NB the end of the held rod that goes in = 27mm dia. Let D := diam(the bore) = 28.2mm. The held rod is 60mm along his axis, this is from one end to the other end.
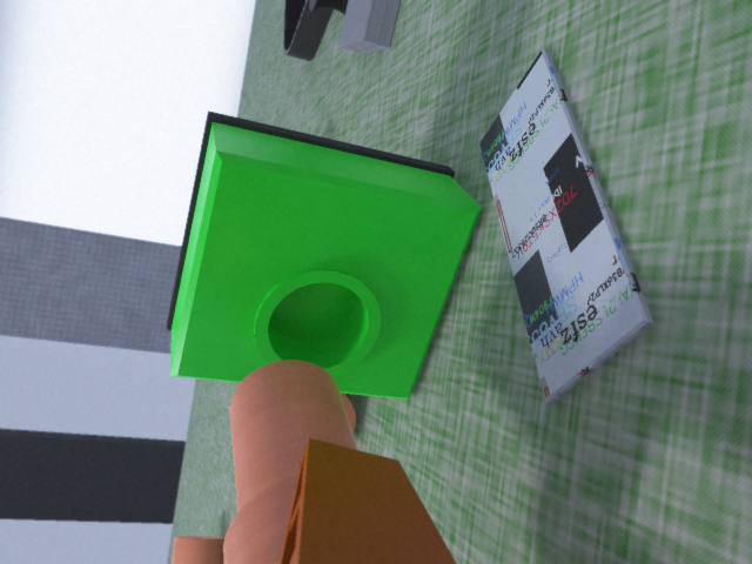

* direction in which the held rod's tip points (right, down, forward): [-0.23, -0.45, 0.86]
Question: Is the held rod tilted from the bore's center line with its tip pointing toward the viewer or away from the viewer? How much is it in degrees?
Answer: 0 degrees
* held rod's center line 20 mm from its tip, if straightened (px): (297, 463)
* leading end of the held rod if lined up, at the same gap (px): (336, 381)
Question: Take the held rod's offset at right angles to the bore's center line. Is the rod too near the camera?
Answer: No
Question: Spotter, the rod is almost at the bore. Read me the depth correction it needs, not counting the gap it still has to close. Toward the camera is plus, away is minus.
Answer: +3.2 mm
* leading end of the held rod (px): (286, 406)
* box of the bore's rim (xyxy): [268, 282, 368, 369]
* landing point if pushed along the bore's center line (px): (274, 349)
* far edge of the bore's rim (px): (328, 367)
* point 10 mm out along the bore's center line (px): (325, 347)
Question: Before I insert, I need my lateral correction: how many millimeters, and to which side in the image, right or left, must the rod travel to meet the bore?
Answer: 13.3 mm, right
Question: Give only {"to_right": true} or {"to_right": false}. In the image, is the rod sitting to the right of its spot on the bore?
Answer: {"to_right": false}
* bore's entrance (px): (319, 327)
